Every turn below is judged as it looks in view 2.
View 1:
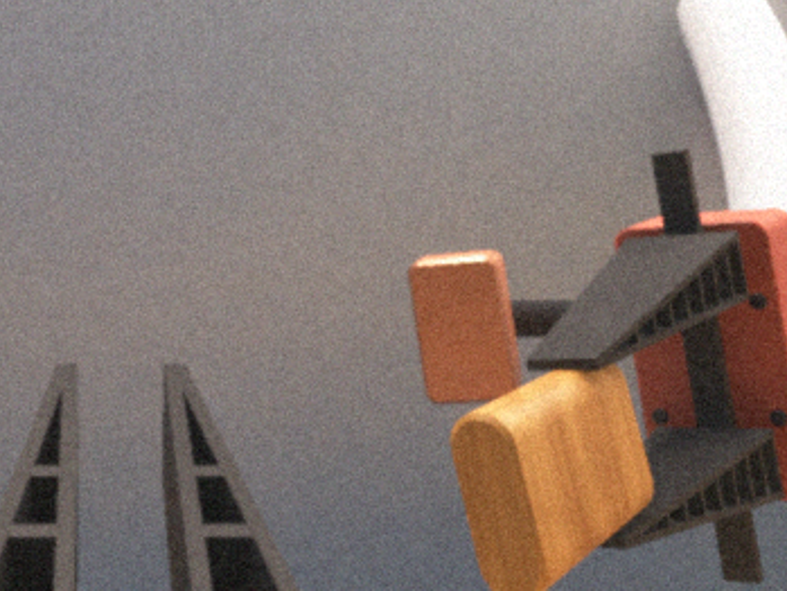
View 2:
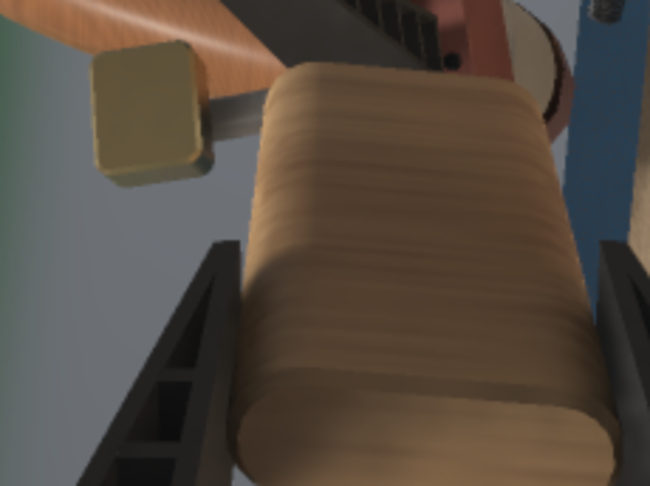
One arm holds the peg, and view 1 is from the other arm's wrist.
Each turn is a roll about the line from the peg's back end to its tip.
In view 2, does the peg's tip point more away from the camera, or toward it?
Away

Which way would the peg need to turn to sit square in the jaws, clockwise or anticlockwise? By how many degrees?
Anticlockwise, 6.0 degrees

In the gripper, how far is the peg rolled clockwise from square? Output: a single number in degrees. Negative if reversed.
6.0
